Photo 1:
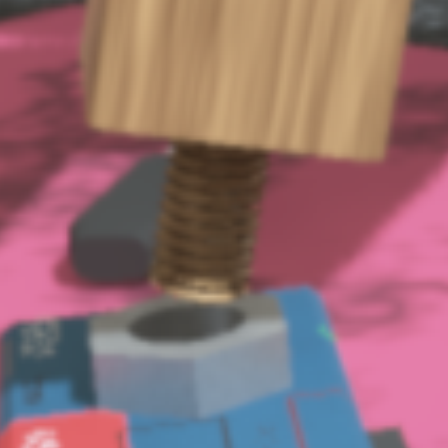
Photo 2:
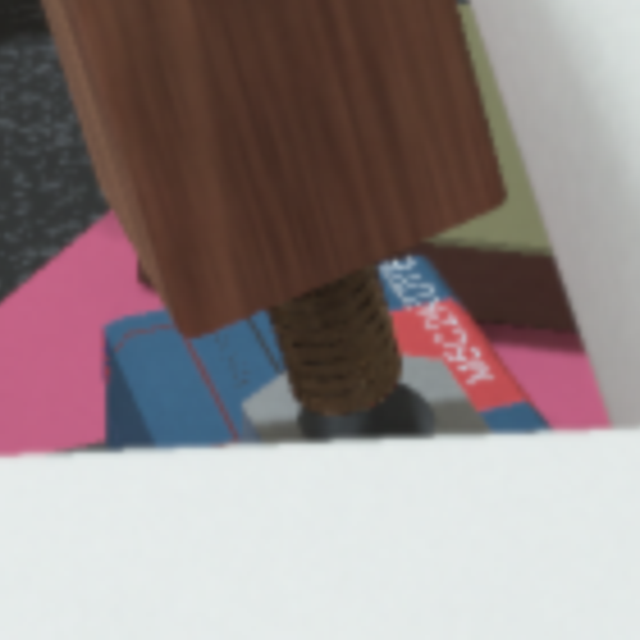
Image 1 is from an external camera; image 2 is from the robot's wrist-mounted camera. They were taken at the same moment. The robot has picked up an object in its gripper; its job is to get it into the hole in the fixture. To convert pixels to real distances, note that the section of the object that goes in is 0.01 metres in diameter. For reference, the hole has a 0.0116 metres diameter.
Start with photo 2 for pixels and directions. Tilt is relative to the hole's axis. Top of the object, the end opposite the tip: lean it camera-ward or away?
Away
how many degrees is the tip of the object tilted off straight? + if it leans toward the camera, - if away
-2.0°
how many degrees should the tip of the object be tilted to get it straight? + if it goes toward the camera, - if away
+2.0°
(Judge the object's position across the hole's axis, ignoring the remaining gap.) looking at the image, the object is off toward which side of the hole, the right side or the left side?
the left side
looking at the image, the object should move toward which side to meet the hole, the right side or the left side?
the right side
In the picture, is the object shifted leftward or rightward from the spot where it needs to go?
It's shifted leftward.
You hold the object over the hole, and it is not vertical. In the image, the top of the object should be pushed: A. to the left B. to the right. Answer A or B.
B
